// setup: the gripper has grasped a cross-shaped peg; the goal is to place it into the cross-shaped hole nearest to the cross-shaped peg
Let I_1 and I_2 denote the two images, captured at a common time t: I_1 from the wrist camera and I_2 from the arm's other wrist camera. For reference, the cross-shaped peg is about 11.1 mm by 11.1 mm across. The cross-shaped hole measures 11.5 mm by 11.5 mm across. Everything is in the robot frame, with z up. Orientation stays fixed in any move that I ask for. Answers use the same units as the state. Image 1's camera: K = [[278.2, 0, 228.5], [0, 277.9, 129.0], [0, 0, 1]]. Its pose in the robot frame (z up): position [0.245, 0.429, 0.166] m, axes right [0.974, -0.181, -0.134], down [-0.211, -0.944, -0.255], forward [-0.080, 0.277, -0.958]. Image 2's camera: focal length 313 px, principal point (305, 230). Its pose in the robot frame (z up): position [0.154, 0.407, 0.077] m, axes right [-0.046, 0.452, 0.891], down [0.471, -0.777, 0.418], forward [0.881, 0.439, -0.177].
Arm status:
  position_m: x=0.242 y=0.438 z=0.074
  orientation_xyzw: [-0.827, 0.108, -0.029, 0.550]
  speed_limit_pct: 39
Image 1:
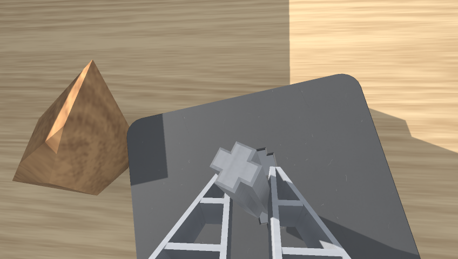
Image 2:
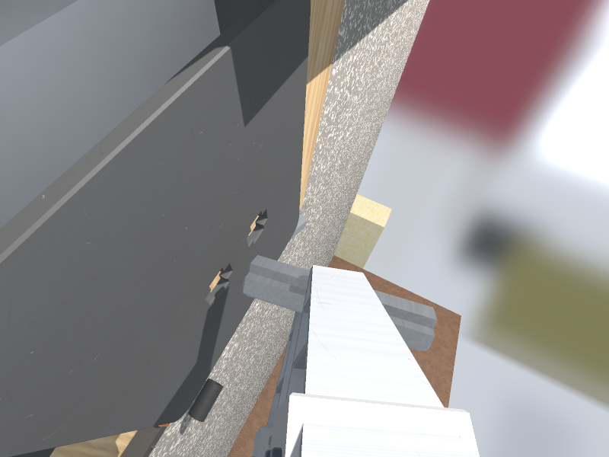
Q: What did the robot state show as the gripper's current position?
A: x=0.242 y=0.438 z=0.074
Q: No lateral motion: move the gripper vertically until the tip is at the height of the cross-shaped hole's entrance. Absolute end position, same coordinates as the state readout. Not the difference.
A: x=0.242 y=0.438 z=0.066
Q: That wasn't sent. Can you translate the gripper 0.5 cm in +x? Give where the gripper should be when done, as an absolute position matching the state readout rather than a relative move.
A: x=0.247 y=0.438 z=0.074
